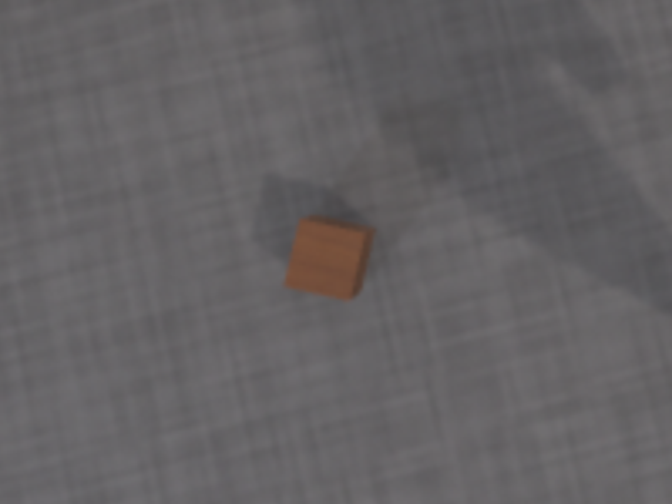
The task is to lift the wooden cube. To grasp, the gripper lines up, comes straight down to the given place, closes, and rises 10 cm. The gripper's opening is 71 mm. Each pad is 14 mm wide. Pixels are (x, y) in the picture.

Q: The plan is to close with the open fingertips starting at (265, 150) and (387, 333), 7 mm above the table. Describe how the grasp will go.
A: It's held firmly, and lifts cleanly.
